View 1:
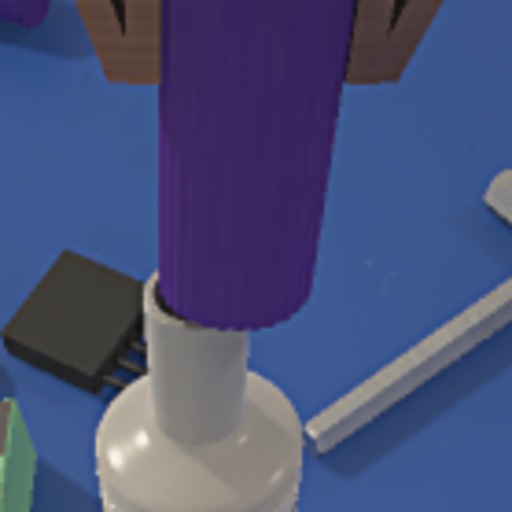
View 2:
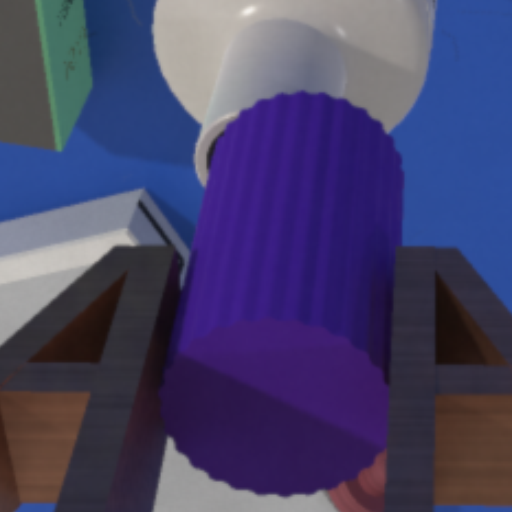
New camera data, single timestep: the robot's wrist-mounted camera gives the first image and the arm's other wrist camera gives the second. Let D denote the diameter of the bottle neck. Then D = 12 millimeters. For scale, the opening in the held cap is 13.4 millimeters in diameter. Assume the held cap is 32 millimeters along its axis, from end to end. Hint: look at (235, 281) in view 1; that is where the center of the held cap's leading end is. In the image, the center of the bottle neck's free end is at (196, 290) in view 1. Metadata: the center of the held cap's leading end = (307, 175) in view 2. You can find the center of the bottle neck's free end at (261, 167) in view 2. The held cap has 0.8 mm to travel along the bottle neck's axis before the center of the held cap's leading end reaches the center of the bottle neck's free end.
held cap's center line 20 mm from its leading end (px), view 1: (252, 57)
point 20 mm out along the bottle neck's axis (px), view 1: (193, 79)
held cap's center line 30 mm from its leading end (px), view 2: (278, 397)
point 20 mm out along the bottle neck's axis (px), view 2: (224, 315)
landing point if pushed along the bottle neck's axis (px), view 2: (309, 169)
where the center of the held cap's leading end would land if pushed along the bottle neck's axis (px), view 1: (235, 289)
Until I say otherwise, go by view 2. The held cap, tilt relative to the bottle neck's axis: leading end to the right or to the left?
left
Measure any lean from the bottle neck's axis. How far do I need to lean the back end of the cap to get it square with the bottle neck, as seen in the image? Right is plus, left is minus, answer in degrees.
-2°
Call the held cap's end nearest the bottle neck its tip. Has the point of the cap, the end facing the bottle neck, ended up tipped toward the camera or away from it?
Away from it
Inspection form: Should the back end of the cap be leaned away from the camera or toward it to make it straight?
The back end should be leaned 4° away from the camera.
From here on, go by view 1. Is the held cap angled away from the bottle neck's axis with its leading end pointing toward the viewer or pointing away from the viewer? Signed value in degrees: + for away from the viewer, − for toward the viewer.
-4
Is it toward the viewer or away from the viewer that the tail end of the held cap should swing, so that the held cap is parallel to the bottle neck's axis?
toward
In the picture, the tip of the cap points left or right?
left
